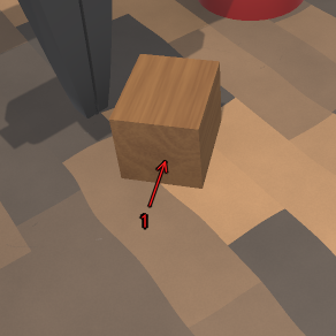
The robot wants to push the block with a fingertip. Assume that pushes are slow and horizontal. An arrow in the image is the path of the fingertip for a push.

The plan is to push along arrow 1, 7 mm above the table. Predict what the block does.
It slides along with almost no turn.
